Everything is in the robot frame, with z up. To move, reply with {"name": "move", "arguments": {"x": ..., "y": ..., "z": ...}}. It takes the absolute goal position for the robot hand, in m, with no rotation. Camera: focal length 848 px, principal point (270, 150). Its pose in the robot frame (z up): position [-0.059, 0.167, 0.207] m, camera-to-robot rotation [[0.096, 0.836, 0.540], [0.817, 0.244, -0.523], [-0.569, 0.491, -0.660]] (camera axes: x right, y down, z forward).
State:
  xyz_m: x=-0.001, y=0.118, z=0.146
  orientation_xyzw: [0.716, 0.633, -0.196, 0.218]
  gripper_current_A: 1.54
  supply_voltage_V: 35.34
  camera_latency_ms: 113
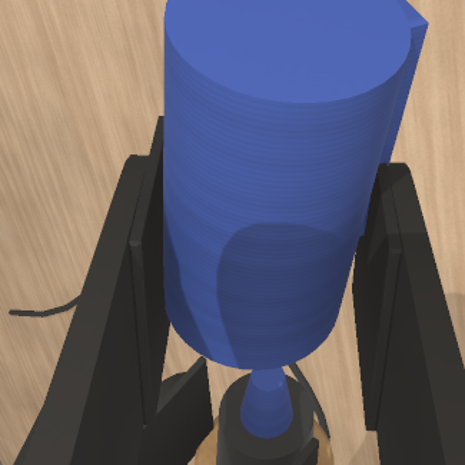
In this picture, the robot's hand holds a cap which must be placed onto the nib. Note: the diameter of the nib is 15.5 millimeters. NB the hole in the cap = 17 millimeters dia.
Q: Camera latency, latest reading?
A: 113 ms
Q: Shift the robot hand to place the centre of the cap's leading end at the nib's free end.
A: {"name": "move", "arguments": {"x": 0.023, "y": 0.112, "z": 0.139}}
